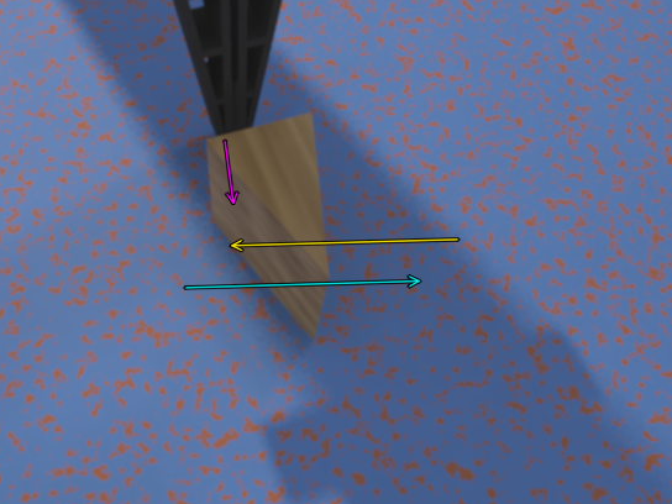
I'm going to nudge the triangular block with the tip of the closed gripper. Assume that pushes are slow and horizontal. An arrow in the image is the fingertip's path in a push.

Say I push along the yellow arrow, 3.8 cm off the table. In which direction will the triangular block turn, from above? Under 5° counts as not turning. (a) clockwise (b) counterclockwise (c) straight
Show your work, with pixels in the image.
The push goes from (457, 239) to (231, 245).
In the image, it goes mostly left.
The center of mass is at (277, 214). Projected to the push's height, it's at (279, 183).
The push's line passes below the center of mass.
Pushing left, below the center of mass, turns it clockwise.
Answer: a
